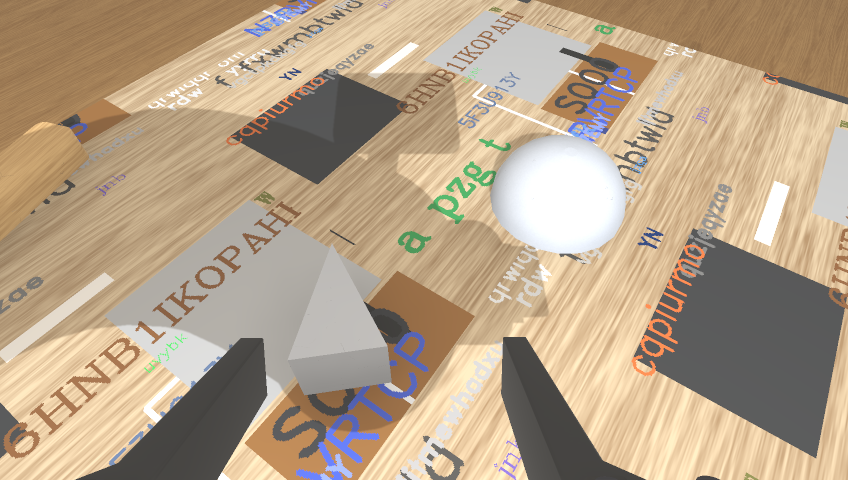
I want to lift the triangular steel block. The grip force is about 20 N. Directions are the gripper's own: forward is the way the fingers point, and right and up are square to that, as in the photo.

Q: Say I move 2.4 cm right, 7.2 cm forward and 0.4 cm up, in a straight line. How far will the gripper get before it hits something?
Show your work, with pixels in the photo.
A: Path of the gripper's tip: (383, 367) to (453, 278)
Height above the table: 5.0 cm to 0.7 cm
After 2.4 cm, a finger hits the triangular steel block at (293, 356).
Answer: About 2.4 cm
